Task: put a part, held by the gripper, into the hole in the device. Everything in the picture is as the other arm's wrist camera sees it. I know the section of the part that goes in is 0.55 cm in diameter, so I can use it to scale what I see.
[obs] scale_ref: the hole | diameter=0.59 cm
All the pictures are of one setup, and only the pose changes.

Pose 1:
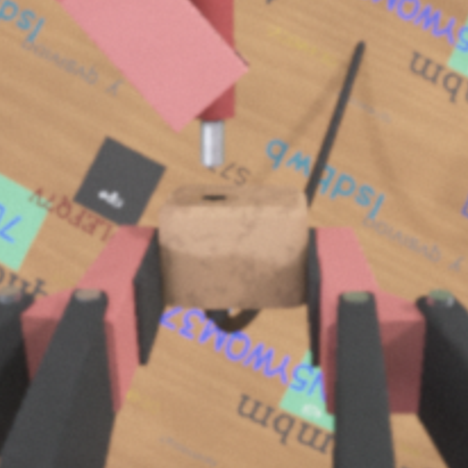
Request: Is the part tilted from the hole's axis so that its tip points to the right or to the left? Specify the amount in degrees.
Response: 0°
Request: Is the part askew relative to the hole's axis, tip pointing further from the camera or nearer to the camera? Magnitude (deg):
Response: 0°
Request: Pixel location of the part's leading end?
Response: (212, 165)
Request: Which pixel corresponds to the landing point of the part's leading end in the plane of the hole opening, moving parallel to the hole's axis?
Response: (213, 197)

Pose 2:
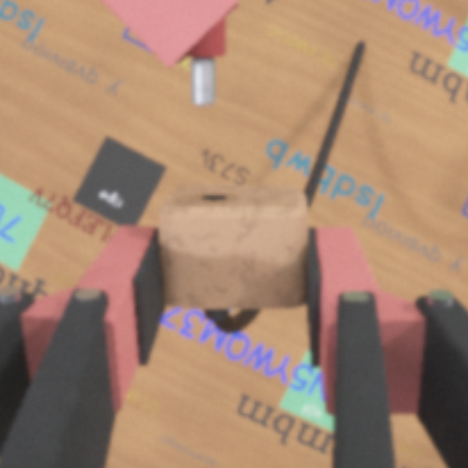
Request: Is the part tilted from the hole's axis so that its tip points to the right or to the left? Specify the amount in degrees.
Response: 0°
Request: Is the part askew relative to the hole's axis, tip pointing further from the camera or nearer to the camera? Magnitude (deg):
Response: 2° further
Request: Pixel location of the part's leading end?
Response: (203, 105)
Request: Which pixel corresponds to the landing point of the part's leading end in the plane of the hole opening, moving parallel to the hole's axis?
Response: (204, 198)
